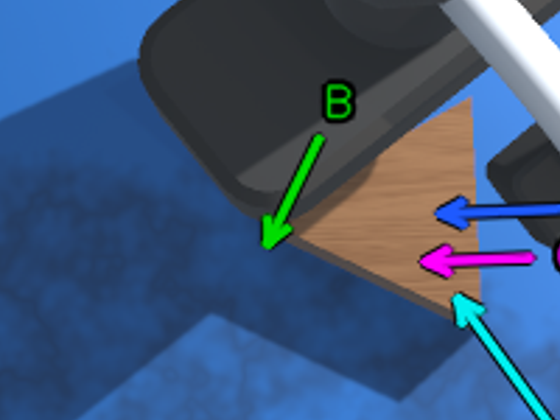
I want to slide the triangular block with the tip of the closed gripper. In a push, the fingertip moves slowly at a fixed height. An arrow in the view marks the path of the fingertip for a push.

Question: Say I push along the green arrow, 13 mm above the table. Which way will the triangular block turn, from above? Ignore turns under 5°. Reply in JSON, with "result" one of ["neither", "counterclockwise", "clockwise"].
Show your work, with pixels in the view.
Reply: The push goes from [319, 138] to [267, 243].
In the view, it goes mostly down.
The center of mass is at [403, 219].
The push's line passes left of the center of mass.
Pushing down, left of the center of mass, turns it counterclockwise.
Answer: {"result": "counterclockwise"}
